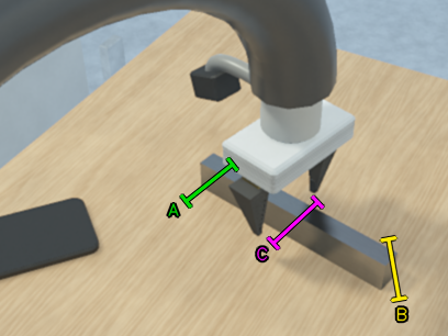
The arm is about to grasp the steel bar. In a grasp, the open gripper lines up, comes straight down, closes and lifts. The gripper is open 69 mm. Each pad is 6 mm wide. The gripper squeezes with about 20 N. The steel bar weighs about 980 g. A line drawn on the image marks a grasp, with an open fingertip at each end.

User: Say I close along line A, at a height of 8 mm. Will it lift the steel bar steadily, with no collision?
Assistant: No.
